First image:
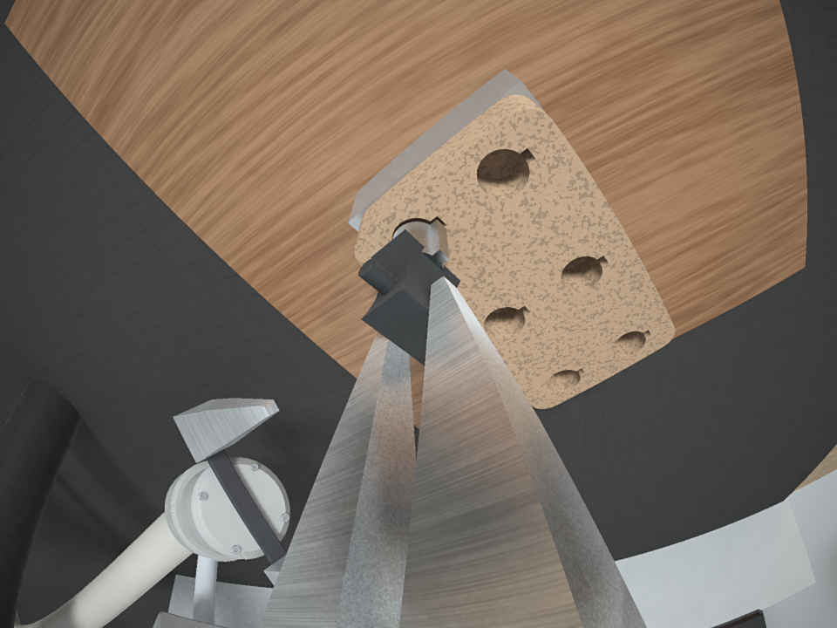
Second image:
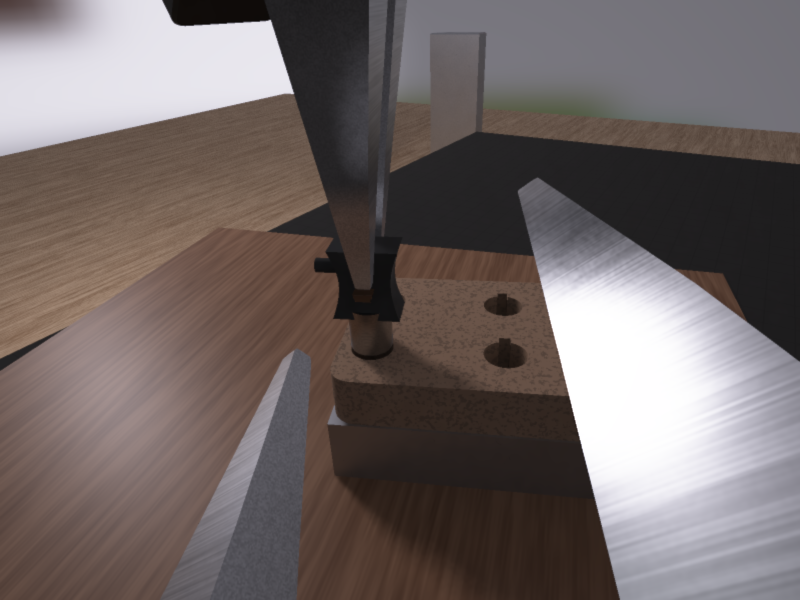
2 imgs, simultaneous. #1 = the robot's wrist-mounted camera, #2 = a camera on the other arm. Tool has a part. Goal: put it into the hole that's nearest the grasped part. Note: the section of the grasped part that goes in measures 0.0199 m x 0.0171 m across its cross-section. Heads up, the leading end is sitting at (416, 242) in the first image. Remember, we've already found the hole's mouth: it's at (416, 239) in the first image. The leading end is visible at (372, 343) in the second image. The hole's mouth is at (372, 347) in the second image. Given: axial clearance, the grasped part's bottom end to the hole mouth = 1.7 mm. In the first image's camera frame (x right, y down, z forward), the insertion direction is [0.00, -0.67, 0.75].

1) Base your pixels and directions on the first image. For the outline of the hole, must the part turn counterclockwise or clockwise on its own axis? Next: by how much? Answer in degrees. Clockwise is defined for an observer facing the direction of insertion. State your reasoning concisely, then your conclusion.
Across its leading end, its midline runs from (397, 257) to (437, 226)
Matched to the hole, that would run from (397, 257) to (437, 226)
So it's rolled about 0°
Answer: 0°
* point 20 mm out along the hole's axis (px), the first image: (416, 273)
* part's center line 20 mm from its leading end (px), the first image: (416, 276)
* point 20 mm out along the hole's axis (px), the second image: (369, 305)
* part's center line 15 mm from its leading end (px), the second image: (369, 312)
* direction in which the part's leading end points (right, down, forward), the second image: [0.03, 0.86, 0.51]
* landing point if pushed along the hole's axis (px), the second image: (372, 347)
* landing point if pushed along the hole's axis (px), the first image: (416, 239)
